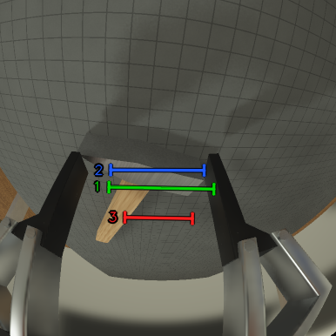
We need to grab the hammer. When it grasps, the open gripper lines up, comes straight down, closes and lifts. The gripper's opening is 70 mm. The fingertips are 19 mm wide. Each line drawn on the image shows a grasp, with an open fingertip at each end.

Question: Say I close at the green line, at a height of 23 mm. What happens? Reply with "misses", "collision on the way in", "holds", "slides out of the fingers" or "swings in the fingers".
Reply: misses
